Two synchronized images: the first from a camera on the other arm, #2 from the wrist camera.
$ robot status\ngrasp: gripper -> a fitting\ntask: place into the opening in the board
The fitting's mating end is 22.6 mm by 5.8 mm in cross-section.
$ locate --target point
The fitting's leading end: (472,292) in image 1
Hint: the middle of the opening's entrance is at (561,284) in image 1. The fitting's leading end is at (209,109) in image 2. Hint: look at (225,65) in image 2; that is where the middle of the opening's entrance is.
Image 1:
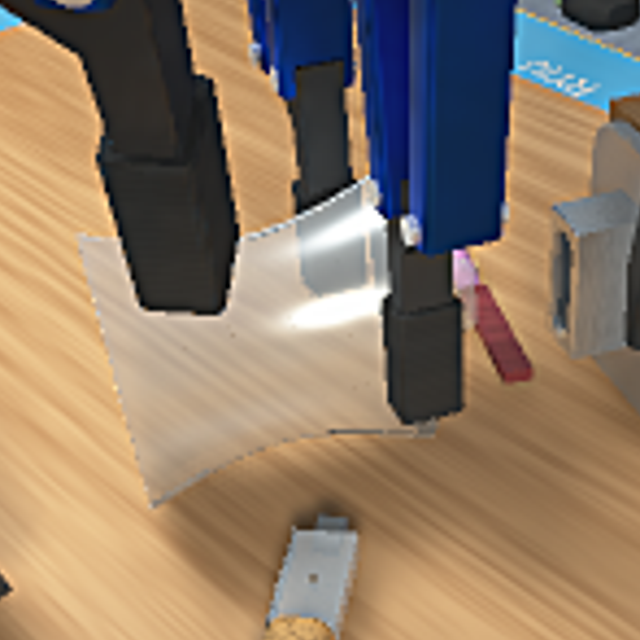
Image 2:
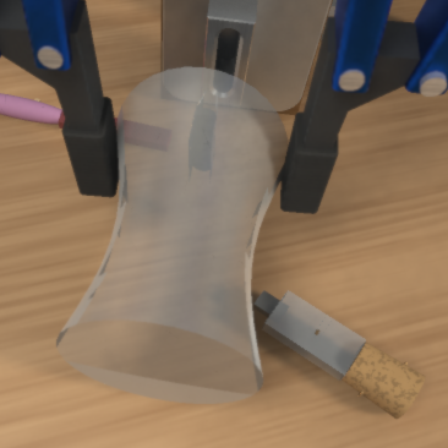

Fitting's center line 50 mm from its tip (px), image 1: (237,348)
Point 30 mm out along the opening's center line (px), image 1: (428,317)
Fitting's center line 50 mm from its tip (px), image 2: (179,270)
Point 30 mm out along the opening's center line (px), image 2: (216,145)
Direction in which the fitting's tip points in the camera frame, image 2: [0.16, -0.90, 0.40]
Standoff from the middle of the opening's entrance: 18.9 mm
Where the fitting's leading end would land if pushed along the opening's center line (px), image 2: (215,60)
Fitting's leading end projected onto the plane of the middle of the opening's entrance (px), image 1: (555,272)
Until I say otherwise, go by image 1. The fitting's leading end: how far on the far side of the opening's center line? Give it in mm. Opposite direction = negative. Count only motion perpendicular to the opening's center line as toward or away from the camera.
+1.7
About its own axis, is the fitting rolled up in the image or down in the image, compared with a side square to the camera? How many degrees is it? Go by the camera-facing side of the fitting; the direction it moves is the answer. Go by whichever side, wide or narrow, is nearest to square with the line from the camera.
Down, 32°
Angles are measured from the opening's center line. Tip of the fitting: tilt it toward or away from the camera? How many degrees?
Away, 3°
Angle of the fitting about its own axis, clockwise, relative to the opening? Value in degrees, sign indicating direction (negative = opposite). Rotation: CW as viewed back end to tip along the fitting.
-3
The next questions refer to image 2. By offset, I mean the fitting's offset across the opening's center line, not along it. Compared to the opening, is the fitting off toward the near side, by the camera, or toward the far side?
Toward the near side, 1.3 mm.
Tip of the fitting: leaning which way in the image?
Right
